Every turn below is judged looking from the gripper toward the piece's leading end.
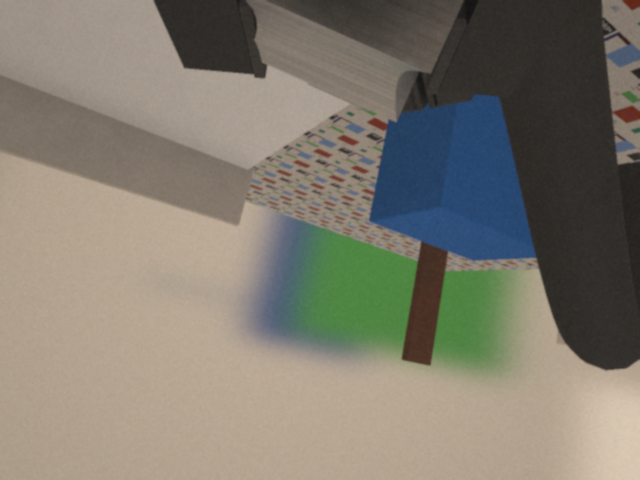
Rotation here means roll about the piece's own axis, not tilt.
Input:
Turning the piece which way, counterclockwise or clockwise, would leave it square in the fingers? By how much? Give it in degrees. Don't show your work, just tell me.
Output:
18° counterclockwise
